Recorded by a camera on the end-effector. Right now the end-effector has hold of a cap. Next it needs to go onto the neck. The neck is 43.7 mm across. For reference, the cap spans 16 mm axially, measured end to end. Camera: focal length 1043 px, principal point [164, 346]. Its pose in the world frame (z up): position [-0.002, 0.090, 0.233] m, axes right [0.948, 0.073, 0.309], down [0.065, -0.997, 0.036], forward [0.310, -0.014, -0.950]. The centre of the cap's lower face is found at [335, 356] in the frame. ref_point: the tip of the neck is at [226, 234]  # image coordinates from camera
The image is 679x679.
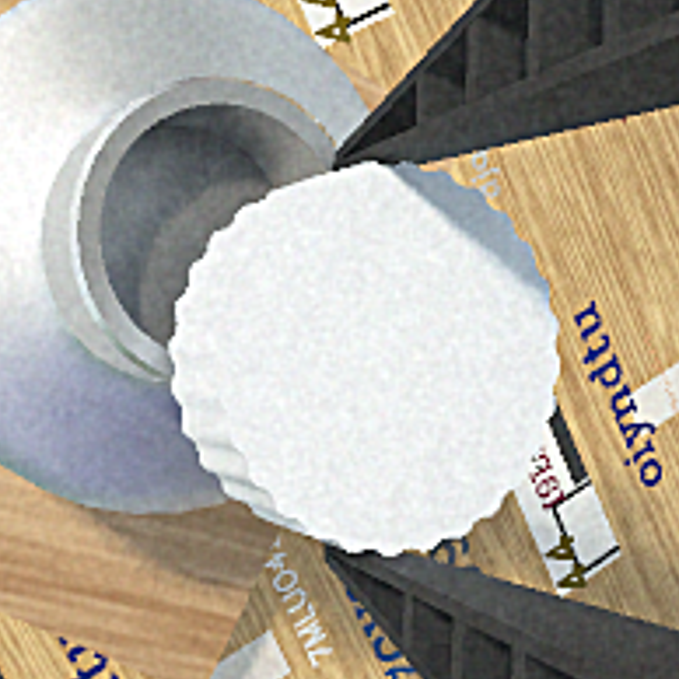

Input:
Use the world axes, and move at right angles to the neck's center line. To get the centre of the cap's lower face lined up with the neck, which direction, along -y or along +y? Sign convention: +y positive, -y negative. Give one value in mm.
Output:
16
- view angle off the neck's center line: 21.7°
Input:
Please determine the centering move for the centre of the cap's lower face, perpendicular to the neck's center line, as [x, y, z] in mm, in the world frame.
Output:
[-17.1, 15.7, 0.0]
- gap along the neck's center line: 2 mm
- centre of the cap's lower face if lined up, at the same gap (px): [231, 233]
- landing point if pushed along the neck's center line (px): [329, 356]
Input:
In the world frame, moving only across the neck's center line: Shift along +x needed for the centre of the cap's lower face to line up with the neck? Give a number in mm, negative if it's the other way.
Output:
-17
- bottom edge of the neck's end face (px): [229, 386]
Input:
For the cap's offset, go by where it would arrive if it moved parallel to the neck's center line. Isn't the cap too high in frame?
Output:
No
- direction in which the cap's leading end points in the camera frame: [-0.33, 0.00, 0.94]
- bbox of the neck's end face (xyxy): [77, 81, 361, 386]
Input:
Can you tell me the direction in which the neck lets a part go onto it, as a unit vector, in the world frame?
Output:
[0.00, 0.00, -1.00]
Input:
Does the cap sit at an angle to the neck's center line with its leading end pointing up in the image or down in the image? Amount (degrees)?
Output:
down, 1.8°
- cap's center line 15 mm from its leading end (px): [392, 358]
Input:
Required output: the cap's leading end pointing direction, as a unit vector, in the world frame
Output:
[-0.02, -0.03, -1.00]
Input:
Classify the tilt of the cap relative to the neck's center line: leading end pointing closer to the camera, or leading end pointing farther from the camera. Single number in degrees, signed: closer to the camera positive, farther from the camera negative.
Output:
1.4
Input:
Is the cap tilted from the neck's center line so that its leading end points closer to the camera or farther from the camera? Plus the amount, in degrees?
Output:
closer, 1.4°
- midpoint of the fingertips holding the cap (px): [342, 356]
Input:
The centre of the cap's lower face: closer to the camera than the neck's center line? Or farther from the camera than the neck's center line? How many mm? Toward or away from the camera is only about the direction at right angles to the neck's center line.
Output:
farther, 15 mm
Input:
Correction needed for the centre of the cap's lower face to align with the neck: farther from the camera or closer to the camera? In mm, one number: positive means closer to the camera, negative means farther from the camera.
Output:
15
